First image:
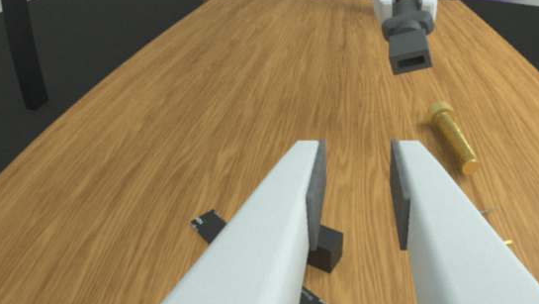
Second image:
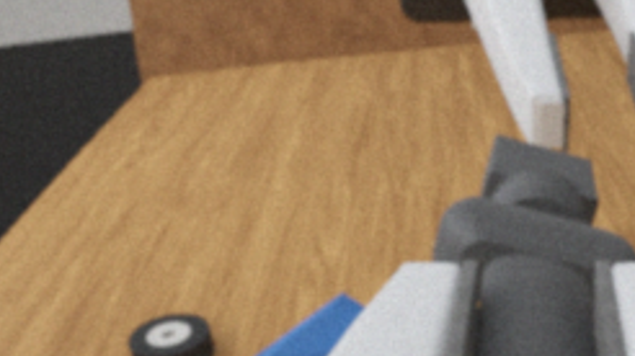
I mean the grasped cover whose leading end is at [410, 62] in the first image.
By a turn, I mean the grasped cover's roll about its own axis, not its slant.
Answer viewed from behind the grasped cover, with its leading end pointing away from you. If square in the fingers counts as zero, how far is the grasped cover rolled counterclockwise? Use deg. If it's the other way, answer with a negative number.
-16.0
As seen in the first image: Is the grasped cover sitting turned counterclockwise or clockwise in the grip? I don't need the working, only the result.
Counterclockwise
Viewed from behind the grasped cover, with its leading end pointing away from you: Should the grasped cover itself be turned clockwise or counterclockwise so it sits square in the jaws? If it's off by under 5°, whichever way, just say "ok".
Counterclockwise
